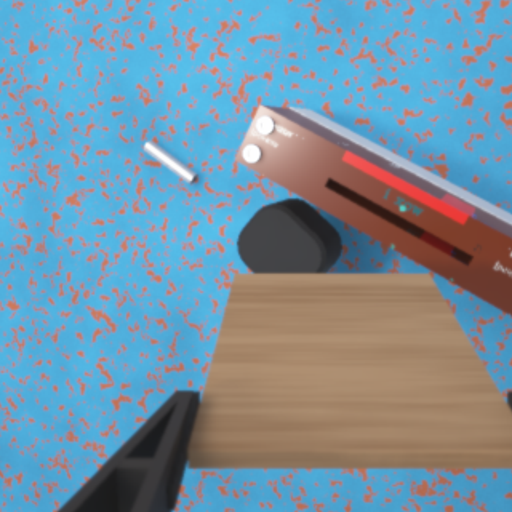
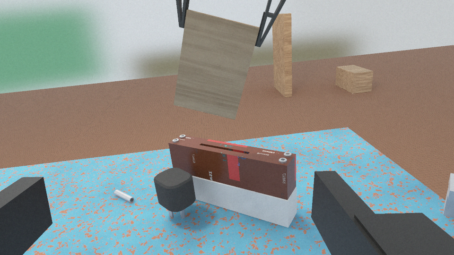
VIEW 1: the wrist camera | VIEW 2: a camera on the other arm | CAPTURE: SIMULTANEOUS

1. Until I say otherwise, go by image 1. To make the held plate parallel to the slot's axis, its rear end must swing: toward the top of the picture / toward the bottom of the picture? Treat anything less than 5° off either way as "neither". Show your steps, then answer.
Leading end at [331, 278]
50 mm back along its center line: [346, 368]
If it were straight, that would be at [268, 332]
The difference has a component of 33.1 px toward the bottom of the picture
At about 4.86 px/mm, that's 33.1 / 4.86 = 6.8 mm
Its rear end leans asin(6.8 / 50) = 8° that way, so its leading end points toward the top of the picture
=> up
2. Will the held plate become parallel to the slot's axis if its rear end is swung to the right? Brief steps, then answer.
Leading end at [331, 278]
50 mm back along its center line: [346, 368]
If it were straight, that would be at [268, 332]
The difference has a component of 73.9 px to the right
At about 4.75 px/mm, that's 73.9 / 4.75 = 15.6 mm
Its rear end leans asin(15.6 / 50) = 18° that way, so its leading end points to the left
=> no
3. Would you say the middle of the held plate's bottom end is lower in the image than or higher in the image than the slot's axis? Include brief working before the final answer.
Leading end at [331, 278], slot at [396, 220]
Gap along the axis ≈ 41.7 mm
Pushed straight in, it lands at [362, 252]
Its miss has a component of 33.8 px toward the bottom of the picture
Scale that way ≈ 2.93 px/mm
Offset = 33.8 / 2.93 = 11.5 mm
=> lower
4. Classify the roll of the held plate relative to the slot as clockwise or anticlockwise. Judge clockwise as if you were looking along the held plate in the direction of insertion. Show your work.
Across its leading end, its midline runs from [234, 278] to [428, 278]
Matched to the slot, that would run from [243, 238] to [417, 318]
So it's rolled about 26° anticlockwise
=> anticlockwise
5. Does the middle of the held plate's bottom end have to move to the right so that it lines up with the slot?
yes
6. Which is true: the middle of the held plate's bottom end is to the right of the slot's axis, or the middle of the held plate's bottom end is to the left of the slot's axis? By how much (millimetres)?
11.4 mm left
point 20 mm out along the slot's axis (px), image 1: [386, 228]
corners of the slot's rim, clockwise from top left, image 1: [328, 177], [473, 256], [468, 266], [324, 186]
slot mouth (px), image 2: [223, 148]
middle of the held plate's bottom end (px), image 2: [204, 111]
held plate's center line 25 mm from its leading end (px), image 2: [209, 85]
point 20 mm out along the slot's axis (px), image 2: [221, 129]
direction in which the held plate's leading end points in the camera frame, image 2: [-0.21, 0.84, 0.50]
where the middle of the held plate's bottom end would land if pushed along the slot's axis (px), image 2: [210, 154]
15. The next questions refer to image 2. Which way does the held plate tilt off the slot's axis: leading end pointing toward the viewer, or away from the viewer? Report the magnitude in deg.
11° away
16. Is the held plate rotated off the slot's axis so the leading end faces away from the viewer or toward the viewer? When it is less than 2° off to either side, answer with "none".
away
